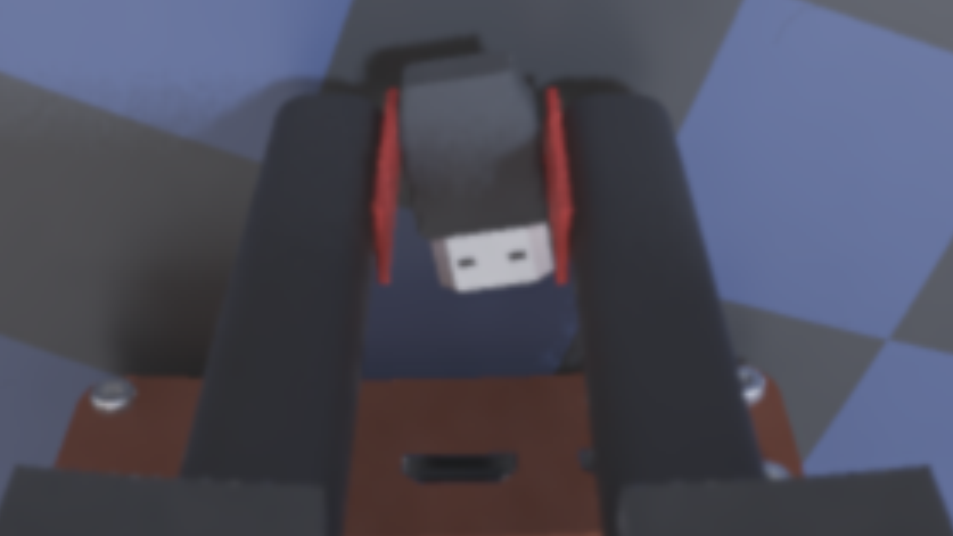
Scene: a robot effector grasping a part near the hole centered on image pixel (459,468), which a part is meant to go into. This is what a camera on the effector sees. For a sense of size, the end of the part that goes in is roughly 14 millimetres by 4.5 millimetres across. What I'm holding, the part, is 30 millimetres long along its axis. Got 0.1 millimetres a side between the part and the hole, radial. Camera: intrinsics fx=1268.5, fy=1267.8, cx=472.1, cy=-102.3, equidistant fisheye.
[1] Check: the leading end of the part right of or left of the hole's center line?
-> right
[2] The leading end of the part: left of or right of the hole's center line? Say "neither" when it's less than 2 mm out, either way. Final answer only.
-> right
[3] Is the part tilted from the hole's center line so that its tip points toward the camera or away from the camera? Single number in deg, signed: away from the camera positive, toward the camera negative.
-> -1
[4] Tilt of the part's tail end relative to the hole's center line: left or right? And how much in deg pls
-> left, 7 deg
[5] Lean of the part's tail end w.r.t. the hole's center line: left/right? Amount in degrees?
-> left, 7 deg
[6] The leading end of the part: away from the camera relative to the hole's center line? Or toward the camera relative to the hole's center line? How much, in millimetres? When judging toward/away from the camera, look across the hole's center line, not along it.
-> away, 8.9 mm
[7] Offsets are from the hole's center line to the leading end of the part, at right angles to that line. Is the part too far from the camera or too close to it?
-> Too far from the camera, by 8.9 mm.
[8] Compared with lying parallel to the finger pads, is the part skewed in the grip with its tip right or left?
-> right
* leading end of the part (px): [497, 276]
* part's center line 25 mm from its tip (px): [462, 103]
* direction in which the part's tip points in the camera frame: [0.17, 0.93, 0.32]
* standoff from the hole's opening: 25.1 mm
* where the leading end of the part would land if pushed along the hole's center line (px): [501, 421]
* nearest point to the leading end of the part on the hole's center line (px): [450, 322]
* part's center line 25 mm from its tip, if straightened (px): [490, 102]
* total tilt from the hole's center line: 7 deg
